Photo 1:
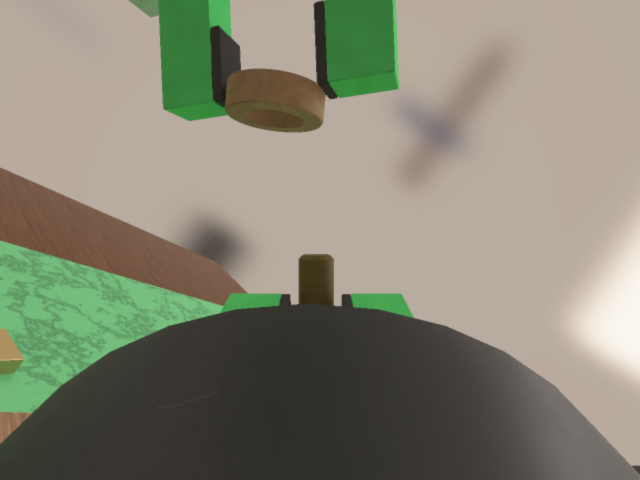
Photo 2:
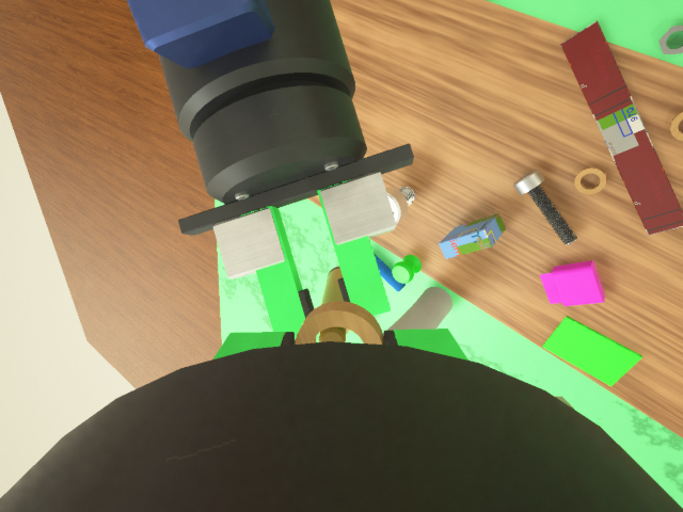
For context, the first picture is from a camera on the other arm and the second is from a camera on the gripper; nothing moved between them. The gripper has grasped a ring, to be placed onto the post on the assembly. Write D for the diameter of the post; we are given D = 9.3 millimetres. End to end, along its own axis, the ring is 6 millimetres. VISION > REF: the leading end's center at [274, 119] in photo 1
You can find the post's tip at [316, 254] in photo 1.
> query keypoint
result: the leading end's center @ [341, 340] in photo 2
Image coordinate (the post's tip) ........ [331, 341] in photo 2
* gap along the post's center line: 30.6 mm
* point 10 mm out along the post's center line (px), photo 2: [330, 356]
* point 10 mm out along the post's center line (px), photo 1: [316, 216]
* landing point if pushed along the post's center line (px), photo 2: [344, 298]
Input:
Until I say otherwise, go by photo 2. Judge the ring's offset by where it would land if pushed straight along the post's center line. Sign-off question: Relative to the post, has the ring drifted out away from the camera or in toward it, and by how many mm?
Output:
In toward the camera, 16.0 mm
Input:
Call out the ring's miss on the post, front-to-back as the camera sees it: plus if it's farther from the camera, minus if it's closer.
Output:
-16.0 mm
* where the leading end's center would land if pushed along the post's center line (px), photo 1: [275, 258]
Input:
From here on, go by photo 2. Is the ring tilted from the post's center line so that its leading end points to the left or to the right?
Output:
right
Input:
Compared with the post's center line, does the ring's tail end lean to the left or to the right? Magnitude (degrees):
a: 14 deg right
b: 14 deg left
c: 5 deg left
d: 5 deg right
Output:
c
